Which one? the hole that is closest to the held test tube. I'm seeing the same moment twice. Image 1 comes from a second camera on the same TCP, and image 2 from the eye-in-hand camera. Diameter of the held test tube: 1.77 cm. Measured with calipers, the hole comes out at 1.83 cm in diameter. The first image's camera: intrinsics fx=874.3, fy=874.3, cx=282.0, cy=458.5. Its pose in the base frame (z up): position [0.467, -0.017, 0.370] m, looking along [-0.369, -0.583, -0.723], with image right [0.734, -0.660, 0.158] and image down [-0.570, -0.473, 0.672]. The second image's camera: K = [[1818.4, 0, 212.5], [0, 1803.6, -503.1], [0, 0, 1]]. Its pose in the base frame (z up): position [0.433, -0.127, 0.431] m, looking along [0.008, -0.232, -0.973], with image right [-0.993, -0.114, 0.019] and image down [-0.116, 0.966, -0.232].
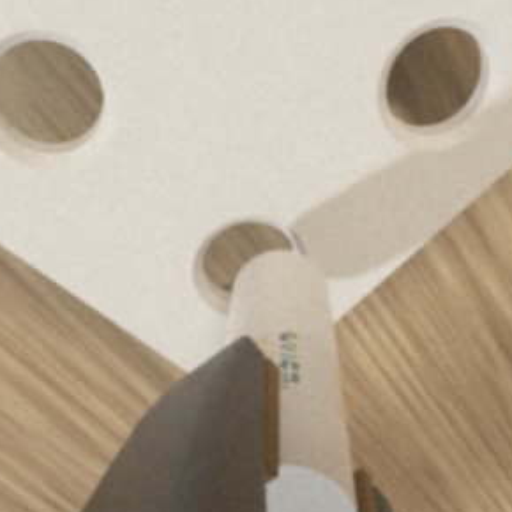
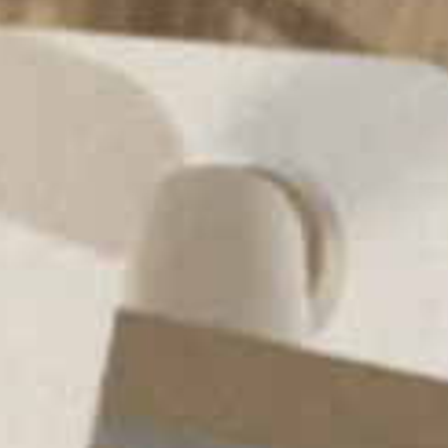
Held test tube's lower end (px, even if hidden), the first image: (281, 295)
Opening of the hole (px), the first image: (250, 270)
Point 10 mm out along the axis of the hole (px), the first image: (258, 298)
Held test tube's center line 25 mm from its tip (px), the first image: (280, 354)
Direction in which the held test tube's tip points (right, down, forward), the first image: [0.00, -0.53, 0.85]
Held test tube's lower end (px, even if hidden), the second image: (216, 245)
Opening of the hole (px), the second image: (243, 257)
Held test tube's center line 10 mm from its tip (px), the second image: (214, 289)
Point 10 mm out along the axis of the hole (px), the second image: (246, 275)
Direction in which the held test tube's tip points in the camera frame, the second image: [0.02, -0.01, 1.00]
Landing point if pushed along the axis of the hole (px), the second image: (214, 229)
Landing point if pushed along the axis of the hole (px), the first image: (272, 266)
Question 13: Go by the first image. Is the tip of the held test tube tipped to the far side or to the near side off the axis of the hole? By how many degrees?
13° to the far side
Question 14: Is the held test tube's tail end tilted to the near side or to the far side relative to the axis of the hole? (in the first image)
Near side
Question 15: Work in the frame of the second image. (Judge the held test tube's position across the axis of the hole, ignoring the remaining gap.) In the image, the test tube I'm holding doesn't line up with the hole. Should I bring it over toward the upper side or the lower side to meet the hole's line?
lower
